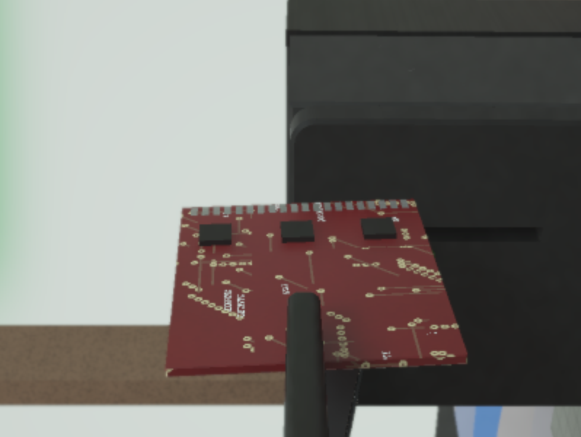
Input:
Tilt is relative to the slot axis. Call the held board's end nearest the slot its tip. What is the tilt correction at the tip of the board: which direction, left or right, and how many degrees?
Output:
Right, 3°

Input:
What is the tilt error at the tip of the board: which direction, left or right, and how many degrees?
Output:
Left, 3°

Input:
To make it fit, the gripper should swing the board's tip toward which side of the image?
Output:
Right

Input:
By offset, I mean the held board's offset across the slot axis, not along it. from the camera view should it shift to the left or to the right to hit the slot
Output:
to the right

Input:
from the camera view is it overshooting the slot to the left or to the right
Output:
to the left

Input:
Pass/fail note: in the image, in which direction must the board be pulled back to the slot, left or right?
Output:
Right

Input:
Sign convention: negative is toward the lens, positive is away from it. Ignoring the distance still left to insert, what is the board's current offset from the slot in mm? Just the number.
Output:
-15
